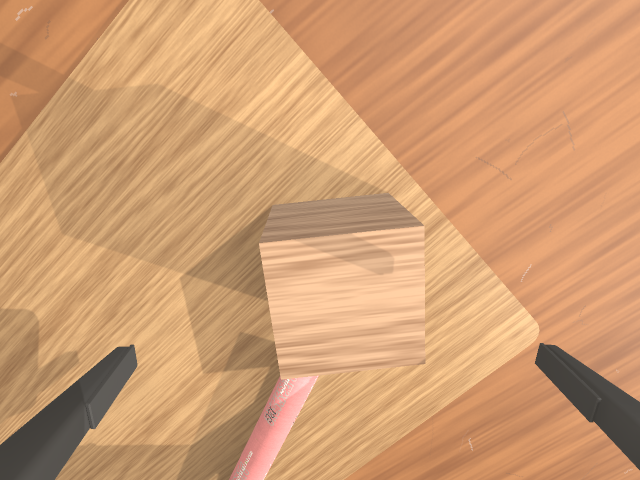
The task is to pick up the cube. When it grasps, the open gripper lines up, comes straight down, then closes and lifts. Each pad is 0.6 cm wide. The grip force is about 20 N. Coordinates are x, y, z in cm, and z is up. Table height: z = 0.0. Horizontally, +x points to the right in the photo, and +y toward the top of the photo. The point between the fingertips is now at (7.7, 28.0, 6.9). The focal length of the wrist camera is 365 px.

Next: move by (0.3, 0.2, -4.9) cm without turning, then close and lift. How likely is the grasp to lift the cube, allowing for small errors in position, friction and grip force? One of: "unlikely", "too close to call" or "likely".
likely

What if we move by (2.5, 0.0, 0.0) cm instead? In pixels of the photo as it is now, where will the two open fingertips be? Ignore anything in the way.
(235, 352) and (627, 350)

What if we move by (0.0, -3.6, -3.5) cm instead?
(193, 377) and (464, 375)

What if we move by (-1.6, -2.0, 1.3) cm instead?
(55, 465) and (490, 457)

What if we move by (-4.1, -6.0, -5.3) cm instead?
(115, 398) and (351, 396)

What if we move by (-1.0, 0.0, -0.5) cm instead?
(106, 344) and (491, 343)

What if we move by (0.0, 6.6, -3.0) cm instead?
(145, 83) and (517, 93)
